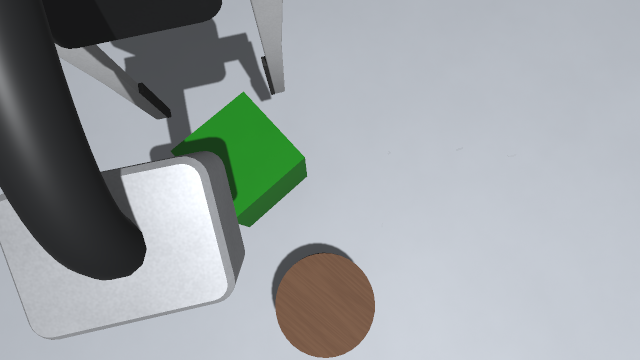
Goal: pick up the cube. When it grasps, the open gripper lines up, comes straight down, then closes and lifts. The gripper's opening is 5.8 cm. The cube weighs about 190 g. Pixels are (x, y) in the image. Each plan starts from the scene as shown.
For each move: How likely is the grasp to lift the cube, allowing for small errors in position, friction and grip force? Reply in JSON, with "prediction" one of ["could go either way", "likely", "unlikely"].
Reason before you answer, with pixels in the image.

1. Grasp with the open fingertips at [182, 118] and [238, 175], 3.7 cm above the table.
Way in: a finger hits the cube at [234, 167].
Answer: {"prediction": "unlikely"}

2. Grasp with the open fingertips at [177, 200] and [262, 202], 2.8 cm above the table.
Way in: a finger hits the cube at [255, 193].
Answer: {"prediction": "unlikely"}
